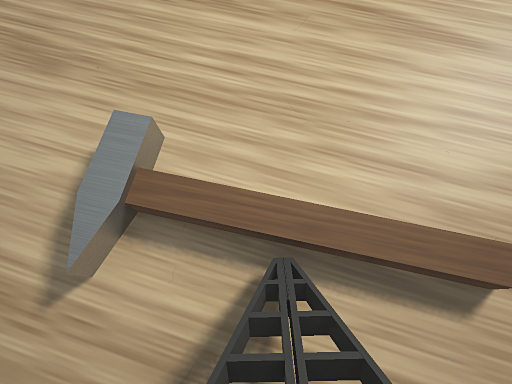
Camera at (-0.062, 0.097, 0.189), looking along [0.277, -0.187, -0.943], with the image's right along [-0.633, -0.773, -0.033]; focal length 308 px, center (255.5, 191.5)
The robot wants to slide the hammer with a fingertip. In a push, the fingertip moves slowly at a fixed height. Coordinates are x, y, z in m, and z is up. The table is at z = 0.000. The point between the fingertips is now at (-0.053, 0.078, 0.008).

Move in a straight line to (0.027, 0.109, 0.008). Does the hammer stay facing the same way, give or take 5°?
No.
